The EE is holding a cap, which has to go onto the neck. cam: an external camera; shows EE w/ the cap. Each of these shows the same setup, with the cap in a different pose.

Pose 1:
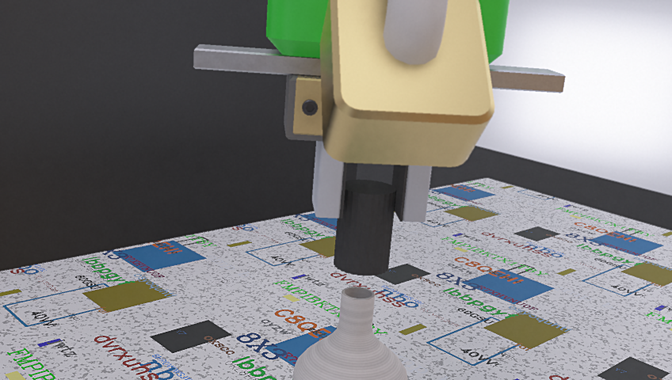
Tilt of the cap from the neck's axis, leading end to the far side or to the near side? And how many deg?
0°
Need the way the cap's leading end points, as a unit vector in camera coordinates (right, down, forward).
[-0.08, 0.96, 0.27]

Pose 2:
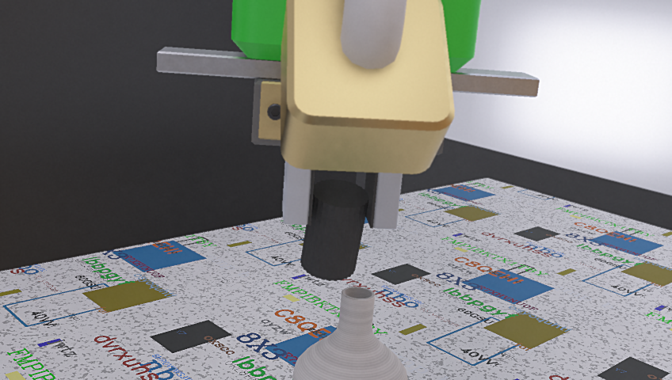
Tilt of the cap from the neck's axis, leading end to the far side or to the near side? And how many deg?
Far side, 13°
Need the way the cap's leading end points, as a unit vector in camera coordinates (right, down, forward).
[-0.15, 0.87, 0.47]

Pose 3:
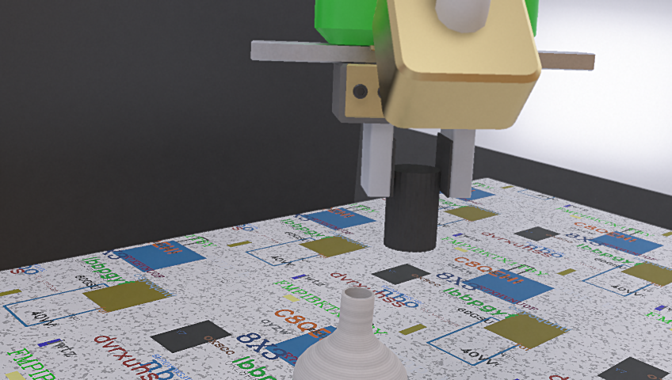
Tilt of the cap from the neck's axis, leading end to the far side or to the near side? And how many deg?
Near side, 3°
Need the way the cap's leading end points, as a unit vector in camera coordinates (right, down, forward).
[-0.04, 0.98, 0.21]

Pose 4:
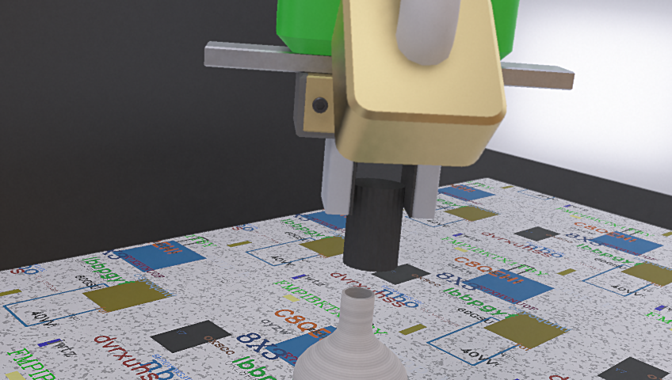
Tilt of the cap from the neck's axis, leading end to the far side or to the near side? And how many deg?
Near side, 4°
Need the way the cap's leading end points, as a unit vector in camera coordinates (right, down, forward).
[-0.08, 0.98, 0.20]

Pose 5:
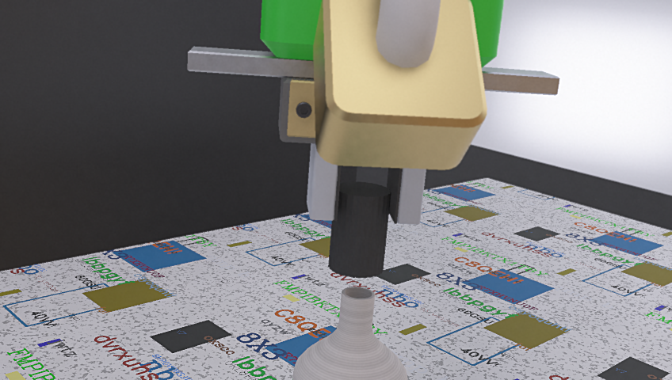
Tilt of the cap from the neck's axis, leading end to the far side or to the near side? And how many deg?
0°
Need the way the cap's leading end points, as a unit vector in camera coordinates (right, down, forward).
[-0.08, 0.96, 0.27]

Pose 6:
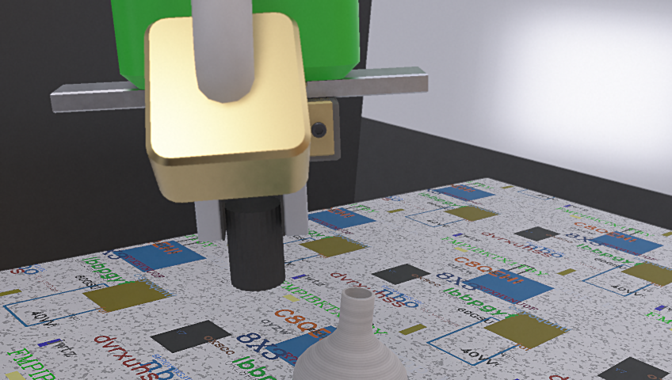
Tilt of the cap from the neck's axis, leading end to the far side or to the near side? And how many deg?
Far side, 3°
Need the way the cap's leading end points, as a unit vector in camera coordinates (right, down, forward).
[0.04, 0.95, 0.32]

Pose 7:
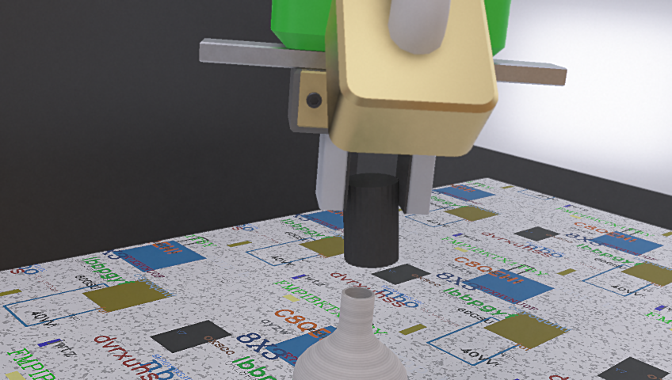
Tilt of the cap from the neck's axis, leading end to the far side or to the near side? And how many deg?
Far side, 1°
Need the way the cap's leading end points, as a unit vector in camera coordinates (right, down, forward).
[0.02, 0.96, 0.28]

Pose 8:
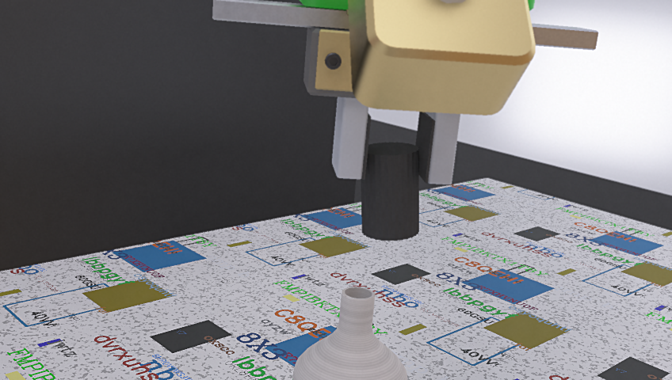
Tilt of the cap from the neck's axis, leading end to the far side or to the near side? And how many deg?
Far side, 1°
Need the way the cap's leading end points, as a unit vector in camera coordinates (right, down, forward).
[0.03, 0.96, 0.28]
